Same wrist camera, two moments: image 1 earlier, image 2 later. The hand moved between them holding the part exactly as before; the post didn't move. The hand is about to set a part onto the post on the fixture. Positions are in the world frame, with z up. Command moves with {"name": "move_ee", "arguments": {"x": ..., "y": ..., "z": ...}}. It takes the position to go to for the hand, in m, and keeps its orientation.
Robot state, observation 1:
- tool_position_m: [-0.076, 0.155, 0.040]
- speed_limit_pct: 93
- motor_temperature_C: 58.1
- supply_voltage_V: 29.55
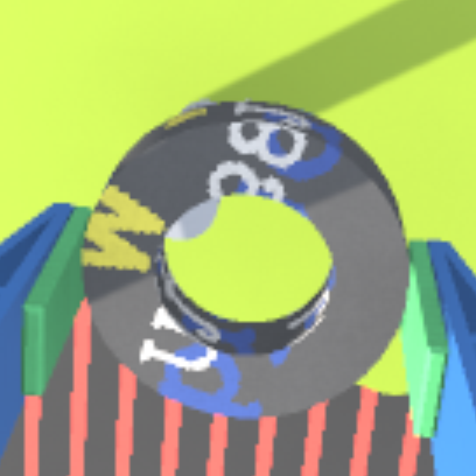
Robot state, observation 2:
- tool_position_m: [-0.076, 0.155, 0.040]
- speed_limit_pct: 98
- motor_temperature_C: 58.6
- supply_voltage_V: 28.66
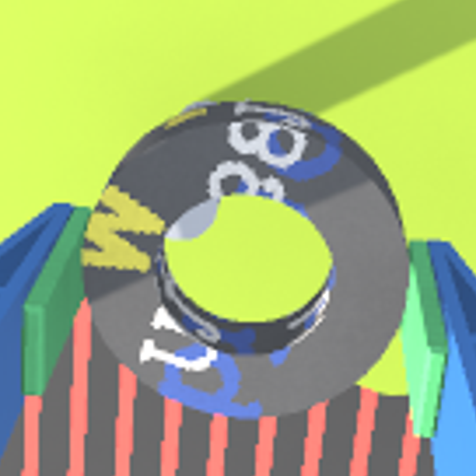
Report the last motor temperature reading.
58.6 C
